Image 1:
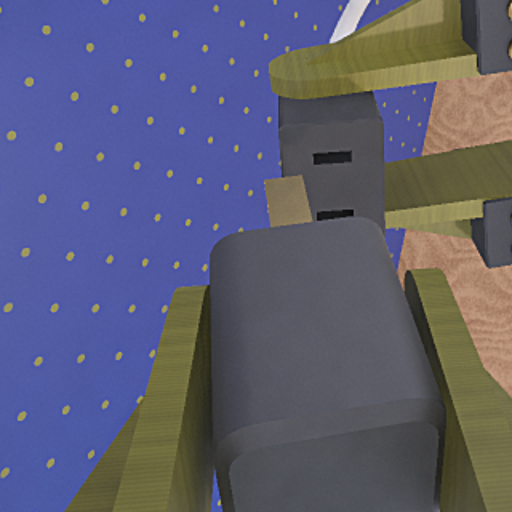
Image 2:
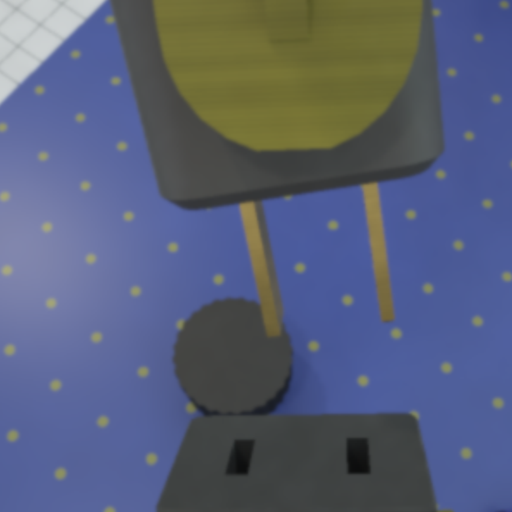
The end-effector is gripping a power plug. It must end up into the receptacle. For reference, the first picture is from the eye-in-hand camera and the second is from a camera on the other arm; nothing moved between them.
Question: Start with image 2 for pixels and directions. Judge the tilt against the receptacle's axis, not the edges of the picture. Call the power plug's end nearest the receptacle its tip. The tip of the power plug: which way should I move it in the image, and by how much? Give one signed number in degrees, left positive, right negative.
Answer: 7°
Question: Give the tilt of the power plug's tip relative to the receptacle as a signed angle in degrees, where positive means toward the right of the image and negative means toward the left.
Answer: +7°
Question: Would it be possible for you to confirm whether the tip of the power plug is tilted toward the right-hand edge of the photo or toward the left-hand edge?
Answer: It is tilted toward the right-hand edge.
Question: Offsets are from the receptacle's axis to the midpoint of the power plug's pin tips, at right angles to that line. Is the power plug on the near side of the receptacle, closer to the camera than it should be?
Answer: No
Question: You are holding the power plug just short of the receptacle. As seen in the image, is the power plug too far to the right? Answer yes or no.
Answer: Yes
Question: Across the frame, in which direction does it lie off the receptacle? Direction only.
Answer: right
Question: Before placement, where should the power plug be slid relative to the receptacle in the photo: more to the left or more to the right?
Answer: It should be slid more to the left.
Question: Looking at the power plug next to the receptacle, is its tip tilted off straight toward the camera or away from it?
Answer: Its tip is tilted off away from the camera.
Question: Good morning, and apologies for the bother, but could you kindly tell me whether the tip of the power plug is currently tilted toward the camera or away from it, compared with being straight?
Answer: Away
